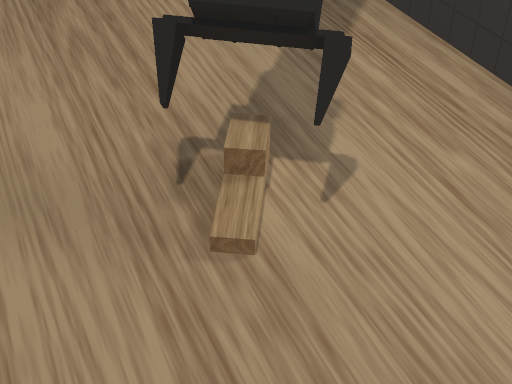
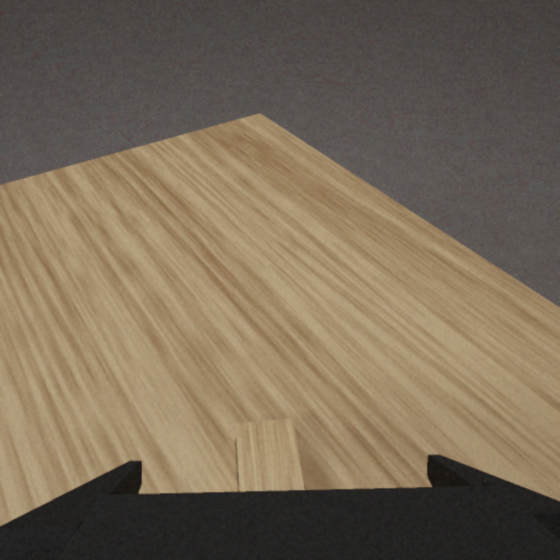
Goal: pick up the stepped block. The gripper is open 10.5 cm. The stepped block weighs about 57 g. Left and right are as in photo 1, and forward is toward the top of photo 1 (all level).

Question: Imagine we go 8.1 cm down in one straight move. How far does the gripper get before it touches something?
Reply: About 6.3 cm
